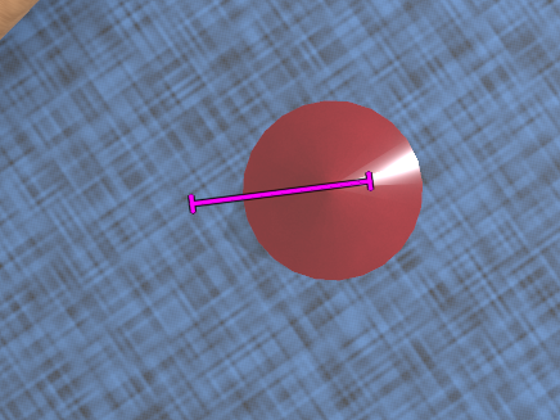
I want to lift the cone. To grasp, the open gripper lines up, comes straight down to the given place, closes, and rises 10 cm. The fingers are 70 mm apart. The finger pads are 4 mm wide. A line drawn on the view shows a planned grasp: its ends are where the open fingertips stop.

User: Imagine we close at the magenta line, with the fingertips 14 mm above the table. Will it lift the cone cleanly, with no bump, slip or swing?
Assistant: No
